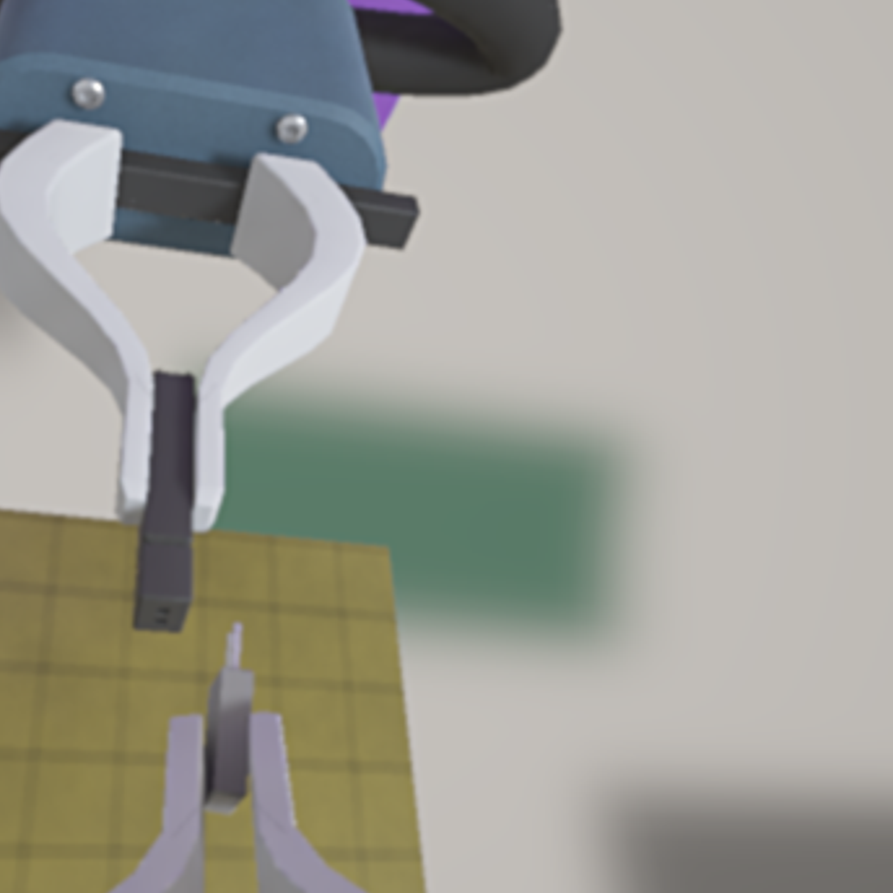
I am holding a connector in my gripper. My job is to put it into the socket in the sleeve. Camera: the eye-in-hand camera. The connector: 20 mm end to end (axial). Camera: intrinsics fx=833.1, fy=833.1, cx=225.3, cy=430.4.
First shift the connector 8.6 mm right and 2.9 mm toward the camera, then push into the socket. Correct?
No. That move goes the wrong way. Tilt the connector's tail end 4.6° right, pivoting on its tip. Twist it 4.6° counterclockwise, as seen from its tail end. Shift the connector 8.6 mm left and 2.9 mm toward the camera. Then guide it straight in.
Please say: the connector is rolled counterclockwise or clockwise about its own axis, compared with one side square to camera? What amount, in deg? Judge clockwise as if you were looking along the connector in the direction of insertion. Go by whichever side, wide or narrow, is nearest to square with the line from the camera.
Unclear from this view: probably between 31.0° clockwise and 13.0° counterclockwise. A closer look or another angle would help.
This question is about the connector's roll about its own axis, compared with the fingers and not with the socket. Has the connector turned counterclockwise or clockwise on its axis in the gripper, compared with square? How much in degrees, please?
Can't tell exactly from this view: somewhere between 47.0° clockwise and 3.0° clockwise. I'd look again from closer, or from another side.
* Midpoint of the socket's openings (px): (161, 616)
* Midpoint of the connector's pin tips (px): (234, 630)
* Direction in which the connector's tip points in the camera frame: [0.07, -0.75, 0.66]
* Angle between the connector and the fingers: 32.7°
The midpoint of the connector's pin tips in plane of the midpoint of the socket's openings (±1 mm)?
Yes
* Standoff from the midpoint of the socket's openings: 0.2 mm
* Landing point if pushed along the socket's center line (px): (234, 628)
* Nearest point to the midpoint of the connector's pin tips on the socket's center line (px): (161, 618)
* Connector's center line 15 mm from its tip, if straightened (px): (236, 759)
